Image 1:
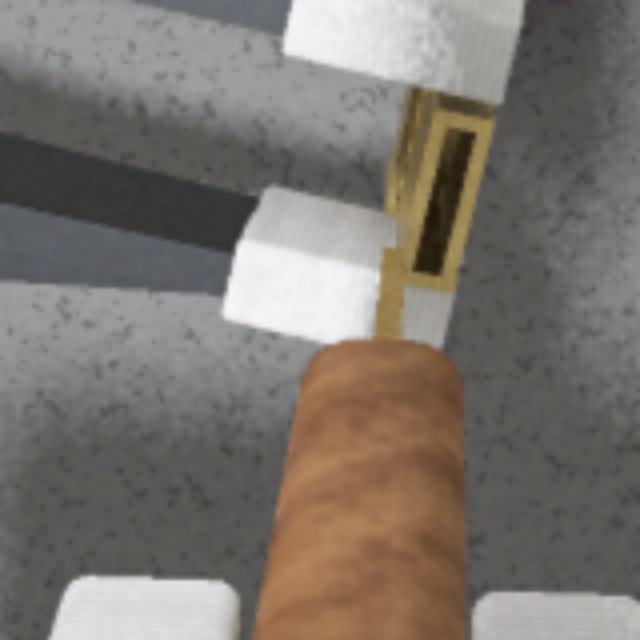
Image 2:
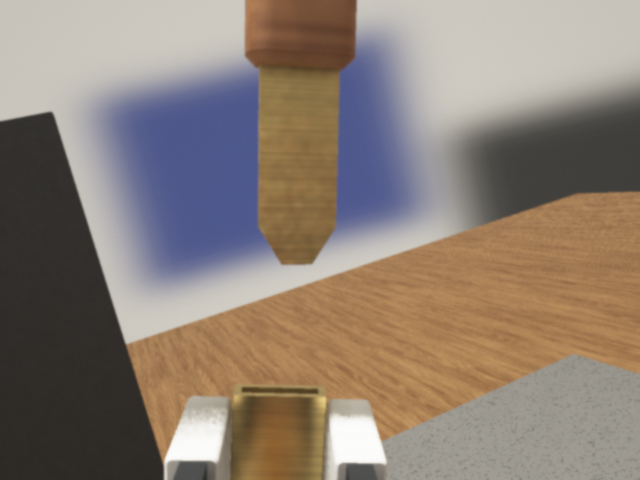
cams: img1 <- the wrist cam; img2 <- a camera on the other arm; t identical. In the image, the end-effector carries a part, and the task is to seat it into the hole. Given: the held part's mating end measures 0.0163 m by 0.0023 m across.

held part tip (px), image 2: [296, 264]
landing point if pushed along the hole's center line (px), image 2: [291, 399]
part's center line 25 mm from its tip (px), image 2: [298, 145]
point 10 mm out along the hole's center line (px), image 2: [281, 347]
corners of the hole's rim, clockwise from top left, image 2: [242, 386], [318, 388], [318, 394], [240, 392]

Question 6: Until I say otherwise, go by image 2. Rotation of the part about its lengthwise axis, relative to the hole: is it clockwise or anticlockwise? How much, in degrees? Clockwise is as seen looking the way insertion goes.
10° anticlockwise

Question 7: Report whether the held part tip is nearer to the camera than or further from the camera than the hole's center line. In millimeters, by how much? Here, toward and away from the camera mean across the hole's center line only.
5 mm nearer
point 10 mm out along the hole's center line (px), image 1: [445, 229]
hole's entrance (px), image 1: [444, 202]
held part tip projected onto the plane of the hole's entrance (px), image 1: [395, 213]
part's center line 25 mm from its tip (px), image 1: [384, 391]

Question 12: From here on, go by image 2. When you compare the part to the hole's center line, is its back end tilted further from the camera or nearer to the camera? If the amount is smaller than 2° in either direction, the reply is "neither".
neither

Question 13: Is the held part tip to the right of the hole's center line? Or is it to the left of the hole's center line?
right

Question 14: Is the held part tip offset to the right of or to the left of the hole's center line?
right

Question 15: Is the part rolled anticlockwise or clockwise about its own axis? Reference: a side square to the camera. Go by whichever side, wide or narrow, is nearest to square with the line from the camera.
anticlockwise
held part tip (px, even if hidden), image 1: [392, 303]
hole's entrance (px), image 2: [280, 390]

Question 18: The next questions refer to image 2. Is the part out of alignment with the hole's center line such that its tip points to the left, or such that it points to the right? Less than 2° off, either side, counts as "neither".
neither

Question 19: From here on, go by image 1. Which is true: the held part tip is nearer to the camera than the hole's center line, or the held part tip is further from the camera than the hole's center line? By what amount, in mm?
1 mm further

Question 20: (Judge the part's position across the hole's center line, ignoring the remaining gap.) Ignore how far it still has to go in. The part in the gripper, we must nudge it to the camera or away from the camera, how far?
To the camera, 1 mm.
